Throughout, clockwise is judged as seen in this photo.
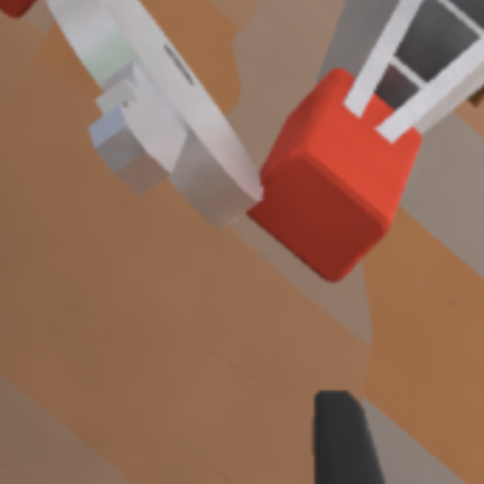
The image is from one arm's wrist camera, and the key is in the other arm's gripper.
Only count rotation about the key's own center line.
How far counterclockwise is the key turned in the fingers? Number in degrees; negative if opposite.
-13.5
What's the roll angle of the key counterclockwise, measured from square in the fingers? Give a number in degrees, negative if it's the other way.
-13.5
